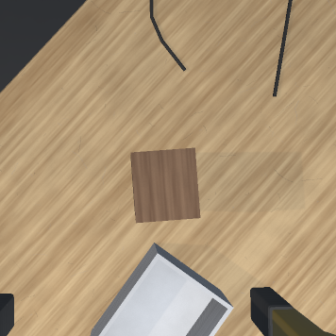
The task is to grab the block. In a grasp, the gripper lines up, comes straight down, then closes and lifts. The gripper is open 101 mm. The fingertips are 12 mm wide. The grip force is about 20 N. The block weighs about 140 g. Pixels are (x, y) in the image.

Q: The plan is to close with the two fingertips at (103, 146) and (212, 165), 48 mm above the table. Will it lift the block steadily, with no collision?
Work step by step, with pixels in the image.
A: Way in: clear.
The fingers overlap it by 34 mm from their tips.
Width at the pads: 53 mm
Once gripped, the pads press on it about 10° from head-on.
Weight: about 140 g
Center of mass: (160, 182), 25 mm horizontally from the middle of where it's gripped
The pads can hold that.
Answer: Yes.
